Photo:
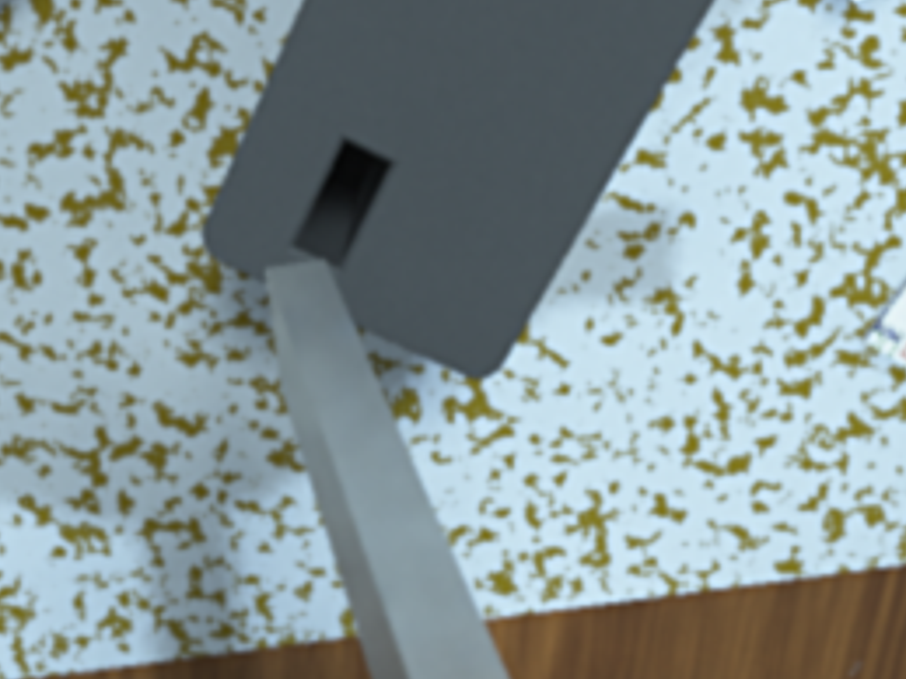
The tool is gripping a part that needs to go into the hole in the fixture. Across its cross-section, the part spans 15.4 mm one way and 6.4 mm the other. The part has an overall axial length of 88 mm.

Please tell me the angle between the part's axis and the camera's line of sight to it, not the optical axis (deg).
31 degrees

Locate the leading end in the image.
(301, 324)

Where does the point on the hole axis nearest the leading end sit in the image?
(322, 275)

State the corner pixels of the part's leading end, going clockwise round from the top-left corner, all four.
(265, 267), (324, 258), (335, 378), (280, 387)

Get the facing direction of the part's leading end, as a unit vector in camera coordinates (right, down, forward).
[-0.27, -0.53, 0.80]

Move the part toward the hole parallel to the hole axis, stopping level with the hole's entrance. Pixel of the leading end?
(323, 250)

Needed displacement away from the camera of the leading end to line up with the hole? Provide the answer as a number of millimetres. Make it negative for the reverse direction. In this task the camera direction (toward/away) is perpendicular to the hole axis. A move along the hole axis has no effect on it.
-6.3

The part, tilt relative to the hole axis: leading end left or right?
Left

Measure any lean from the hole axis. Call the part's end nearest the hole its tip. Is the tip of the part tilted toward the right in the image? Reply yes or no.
no

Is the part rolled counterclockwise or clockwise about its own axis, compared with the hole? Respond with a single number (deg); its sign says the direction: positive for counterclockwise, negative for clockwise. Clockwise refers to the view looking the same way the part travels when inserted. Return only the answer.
30

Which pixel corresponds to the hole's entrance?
(341, 207)

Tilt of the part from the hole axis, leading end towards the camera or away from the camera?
Towards

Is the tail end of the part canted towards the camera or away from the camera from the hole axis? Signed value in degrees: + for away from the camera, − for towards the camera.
3

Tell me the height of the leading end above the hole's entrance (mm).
25.1 mm
